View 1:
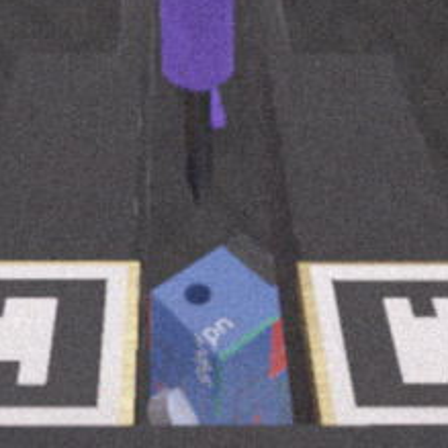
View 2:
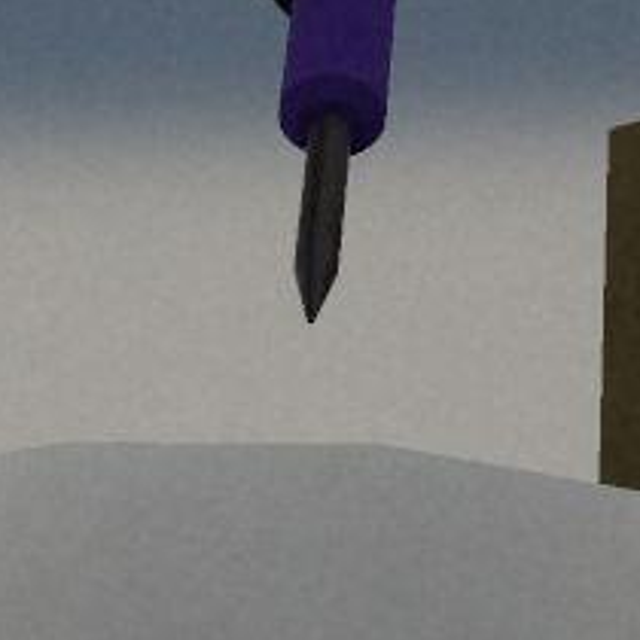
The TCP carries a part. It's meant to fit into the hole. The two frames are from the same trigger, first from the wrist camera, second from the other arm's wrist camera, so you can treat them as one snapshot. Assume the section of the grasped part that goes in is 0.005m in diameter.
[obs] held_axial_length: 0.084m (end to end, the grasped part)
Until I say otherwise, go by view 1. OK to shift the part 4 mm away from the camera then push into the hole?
Yes. It's already straight, so go ahead.
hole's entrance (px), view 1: (197, 294)
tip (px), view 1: (199, 207)
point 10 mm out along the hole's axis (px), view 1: (198, 255)
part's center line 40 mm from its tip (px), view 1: (197, 26)
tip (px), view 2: (310, 321)
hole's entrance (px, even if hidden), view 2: (309, 537)
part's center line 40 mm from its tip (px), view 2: (337, 67)
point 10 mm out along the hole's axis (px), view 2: (319, 459)
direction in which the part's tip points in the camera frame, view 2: [-0.11, 0.86, -0.50]
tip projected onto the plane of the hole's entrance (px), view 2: (284, 517)
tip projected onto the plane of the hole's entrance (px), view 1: (198, 310)
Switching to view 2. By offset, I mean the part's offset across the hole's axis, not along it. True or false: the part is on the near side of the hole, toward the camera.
True
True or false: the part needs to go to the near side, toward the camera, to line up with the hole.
False
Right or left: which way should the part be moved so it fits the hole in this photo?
right
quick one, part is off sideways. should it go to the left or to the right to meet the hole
to the right
